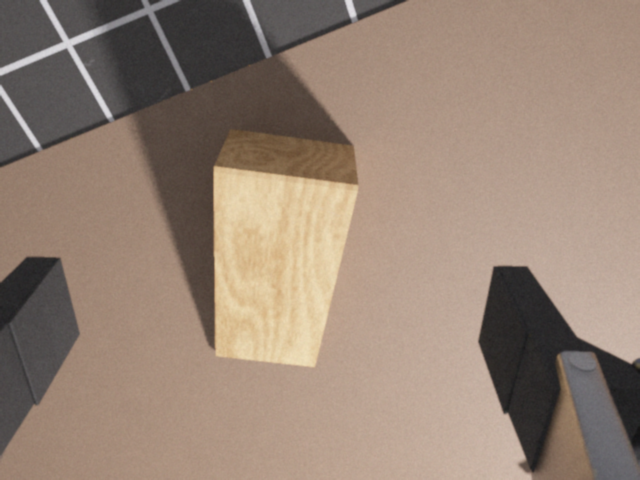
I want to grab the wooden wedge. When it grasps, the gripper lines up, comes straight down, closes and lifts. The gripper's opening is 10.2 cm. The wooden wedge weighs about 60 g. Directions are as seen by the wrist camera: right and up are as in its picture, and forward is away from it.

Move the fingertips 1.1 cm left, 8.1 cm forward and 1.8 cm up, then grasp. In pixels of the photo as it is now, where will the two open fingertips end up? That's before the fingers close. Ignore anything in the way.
[135, 230] and [396, 235]

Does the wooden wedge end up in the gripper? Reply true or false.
true

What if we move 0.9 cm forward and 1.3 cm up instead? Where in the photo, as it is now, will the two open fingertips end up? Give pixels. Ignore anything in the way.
[86, 242] and [474, 249]

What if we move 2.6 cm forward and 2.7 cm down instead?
[110, 381] and [459, 388]

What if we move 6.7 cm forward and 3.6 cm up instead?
[152, 179] and [431, 184]
